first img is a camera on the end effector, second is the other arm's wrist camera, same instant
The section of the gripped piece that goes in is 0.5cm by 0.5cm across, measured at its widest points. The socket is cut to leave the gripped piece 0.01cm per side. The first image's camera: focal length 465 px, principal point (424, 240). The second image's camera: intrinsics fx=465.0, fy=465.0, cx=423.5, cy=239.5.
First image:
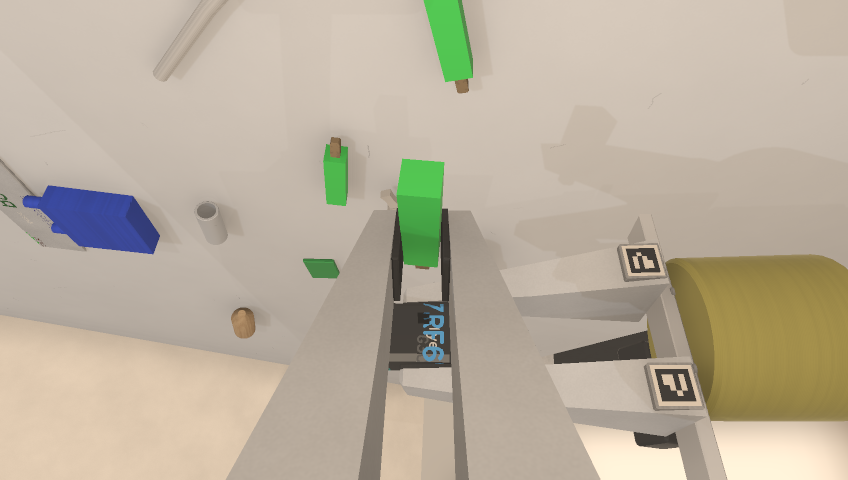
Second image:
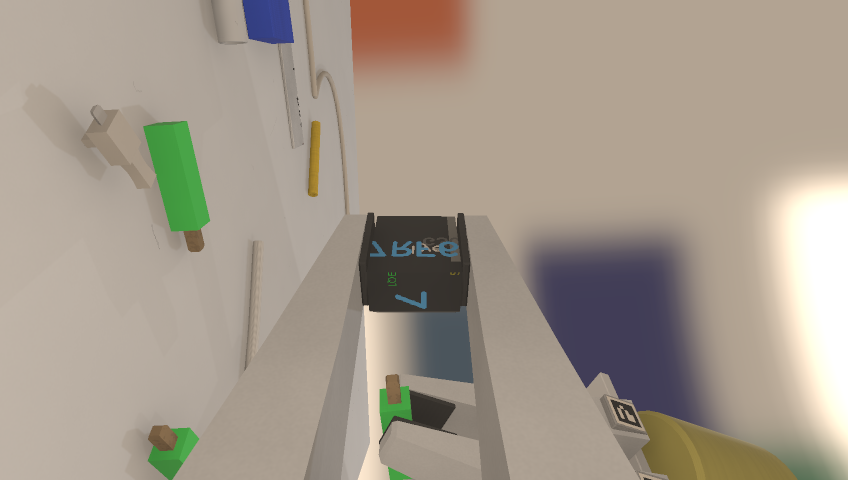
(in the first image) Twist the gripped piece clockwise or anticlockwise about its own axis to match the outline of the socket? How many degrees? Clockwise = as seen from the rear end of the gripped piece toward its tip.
Anticlockwise, 5°

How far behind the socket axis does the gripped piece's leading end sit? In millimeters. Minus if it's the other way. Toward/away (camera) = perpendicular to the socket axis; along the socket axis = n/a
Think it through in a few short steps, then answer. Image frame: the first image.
The first image: tip at (423, 264), socket at (423, 318)
The second image: tip at (392, 378), socket at (398, 283)
Let g be the gap along the axis, d the offset away from the first image's camera, and s the offset to the right in the first image
s ≈ 0.2 mm
In the first image it looks 19.5 mm out along the axis: 0.38 g + 0.93 d = 19.5
In the second image it looks 35.7 mm out along the axis: 0.82 g - 0.05 d + 0.57 s = 35.7
Solving: g = 43.6 mm, d = 3.2 mm
=> 3.2

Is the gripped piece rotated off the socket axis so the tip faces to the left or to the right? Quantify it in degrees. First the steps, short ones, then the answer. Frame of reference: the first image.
Tip at (423, 264)
50 mm back along its center line: (421, 187)
If it were straight, that would be at (421, 177)
The difference has a component of 0.9 px to the left
At about 3.63 px/mm, that's 0.9 / 3.63 = 0.2 mm
Its rear end leans asin(0.2 / 50) = 0° that way
=> 0°

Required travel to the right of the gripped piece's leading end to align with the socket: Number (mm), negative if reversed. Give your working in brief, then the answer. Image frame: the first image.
Tip at (423, 264), socket at (423, 318)
Gap along the axis ≈ 43.7 mm
Pushed straight in, it lands at (423, 311)
Its miss has a component of 0.4 px to the right
Scale that way ≈ 2.24 px/mm
Offset = 0.4 / 2.24 = 0.2 mm
=> -0.2

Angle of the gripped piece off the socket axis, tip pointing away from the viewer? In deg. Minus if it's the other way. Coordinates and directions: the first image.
4

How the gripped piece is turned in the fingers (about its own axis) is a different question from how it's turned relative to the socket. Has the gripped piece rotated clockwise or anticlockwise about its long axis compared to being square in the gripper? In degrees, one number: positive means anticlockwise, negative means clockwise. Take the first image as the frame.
-6
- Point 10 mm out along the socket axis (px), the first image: (423, 309)
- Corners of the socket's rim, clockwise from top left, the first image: (417, 312), (429, 312), (429, 323), (417, 323)
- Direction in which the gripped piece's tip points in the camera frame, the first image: [0.01, 0.47, 0.88]
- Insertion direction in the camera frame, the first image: [0.00, 0.52, 0.85]
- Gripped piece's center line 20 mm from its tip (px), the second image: (396, 414)
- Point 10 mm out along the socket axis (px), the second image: (399, 307)
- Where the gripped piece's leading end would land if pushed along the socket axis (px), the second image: (388, 283)

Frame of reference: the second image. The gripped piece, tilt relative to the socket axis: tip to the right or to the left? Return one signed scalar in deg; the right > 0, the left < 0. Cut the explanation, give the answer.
-4

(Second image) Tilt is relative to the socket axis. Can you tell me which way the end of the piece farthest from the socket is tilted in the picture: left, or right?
Right
